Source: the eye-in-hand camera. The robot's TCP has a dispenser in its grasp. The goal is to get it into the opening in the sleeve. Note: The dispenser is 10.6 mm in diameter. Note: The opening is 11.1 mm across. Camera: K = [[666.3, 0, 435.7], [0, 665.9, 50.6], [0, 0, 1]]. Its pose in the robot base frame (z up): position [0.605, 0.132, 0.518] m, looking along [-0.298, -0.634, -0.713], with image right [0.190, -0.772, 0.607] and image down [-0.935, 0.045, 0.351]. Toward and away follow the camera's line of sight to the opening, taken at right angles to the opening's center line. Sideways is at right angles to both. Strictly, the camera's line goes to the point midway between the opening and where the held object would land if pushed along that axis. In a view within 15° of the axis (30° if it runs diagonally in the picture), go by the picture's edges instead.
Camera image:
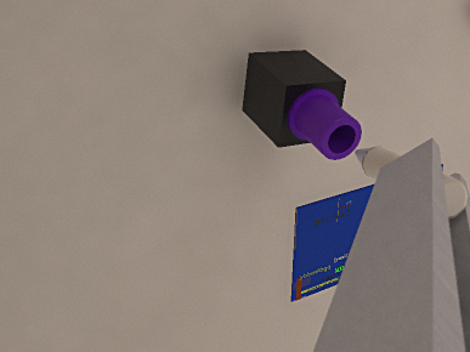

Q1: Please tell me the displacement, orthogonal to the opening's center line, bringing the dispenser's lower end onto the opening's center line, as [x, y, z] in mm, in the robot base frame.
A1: [2.8, 3.5, 0.0]
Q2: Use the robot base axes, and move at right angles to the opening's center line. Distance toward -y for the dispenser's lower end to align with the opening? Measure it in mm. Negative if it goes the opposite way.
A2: -3.5
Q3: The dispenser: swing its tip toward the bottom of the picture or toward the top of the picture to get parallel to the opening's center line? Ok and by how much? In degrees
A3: Up, 5.4°
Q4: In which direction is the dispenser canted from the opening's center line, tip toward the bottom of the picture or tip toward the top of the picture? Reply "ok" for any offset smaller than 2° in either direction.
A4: Down
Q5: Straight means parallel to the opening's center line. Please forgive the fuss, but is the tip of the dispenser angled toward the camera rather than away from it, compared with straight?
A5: No
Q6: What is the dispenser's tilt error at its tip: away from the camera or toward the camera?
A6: The tip is off by 22.2° away from the camera.
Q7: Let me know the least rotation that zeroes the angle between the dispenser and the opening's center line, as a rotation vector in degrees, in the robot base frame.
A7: [13, -19, 0]
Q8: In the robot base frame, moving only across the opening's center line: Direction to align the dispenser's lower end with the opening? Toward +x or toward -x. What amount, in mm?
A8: +x, 2.8 mm
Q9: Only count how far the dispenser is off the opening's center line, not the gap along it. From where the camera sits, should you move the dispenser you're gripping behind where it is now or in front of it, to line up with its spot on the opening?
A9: In front
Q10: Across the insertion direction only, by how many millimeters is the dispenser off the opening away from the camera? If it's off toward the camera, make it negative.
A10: +4.4 mm
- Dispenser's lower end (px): (357, 152)
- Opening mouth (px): (342, 139)
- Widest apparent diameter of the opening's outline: 32 px
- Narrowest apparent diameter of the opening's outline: 23 px
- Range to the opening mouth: 23.8 cm
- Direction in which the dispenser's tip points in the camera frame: [-0.45, -0.04, 0.89]
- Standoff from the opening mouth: 5.7 mm
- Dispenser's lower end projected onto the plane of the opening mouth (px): (349, 144)
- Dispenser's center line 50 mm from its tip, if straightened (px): (446, 229)
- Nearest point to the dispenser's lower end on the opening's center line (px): (350, 146)
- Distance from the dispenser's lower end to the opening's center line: 4.4 mm
